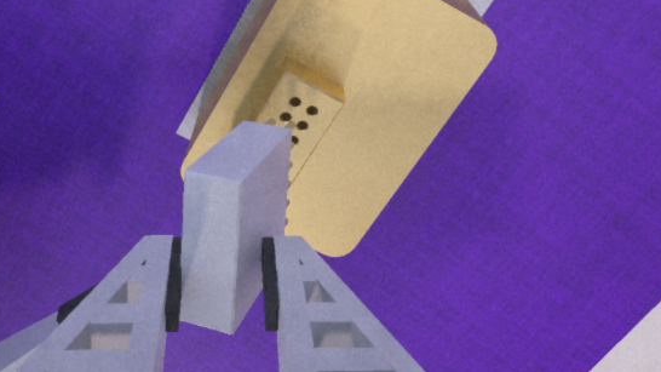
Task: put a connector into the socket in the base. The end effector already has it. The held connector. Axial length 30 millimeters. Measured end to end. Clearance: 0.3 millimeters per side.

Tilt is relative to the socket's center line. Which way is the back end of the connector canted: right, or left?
It's canted left.
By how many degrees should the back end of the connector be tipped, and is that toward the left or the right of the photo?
16°, toward the right.
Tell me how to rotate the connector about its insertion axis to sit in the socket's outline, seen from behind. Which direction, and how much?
Clockwise, 27 degrees
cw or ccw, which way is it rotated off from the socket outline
ccw
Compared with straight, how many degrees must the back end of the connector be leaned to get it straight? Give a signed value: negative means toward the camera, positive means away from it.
+8°
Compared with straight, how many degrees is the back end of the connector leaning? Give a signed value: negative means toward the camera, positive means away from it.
-8°
